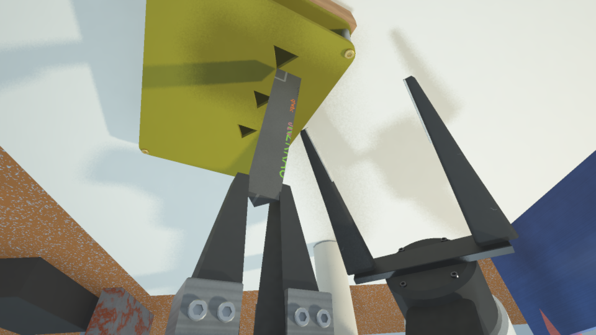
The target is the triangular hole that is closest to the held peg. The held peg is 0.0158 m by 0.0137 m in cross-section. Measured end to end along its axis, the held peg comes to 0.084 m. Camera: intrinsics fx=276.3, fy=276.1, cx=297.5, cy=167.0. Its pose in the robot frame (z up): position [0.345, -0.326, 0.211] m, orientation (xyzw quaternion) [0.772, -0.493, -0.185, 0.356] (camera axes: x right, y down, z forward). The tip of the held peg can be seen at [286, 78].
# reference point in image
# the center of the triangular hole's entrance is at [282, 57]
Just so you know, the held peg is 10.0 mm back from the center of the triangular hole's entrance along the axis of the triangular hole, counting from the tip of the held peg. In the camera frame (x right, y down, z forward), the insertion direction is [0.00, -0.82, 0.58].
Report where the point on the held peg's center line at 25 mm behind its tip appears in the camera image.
[280, 107]
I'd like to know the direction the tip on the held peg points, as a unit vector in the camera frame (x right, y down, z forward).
[0.12, -0.82, 0.56]
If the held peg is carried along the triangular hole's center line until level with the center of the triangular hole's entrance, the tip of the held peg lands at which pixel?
[287, 68]
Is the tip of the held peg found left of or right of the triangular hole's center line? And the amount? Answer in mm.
3 mm right
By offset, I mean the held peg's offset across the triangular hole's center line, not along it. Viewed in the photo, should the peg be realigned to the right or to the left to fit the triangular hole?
Left
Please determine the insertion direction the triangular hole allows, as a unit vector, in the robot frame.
[0.15, 0.00, -0.99]
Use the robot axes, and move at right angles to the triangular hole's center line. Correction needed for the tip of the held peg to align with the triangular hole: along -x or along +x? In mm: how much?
6 mm +x
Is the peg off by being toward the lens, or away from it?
Away from the lens, 8 mm.
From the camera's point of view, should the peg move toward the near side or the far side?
Toward the near side.
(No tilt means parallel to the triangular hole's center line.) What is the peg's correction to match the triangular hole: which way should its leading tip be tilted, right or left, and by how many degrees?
Left, 7 degrees
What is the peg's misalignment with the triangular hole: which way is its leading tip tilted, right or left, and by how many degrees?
Right, 7 degrees
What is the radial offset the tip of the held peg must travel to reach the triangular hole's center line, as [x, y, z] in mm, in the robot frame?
[6.1, 5.6, 0.9]
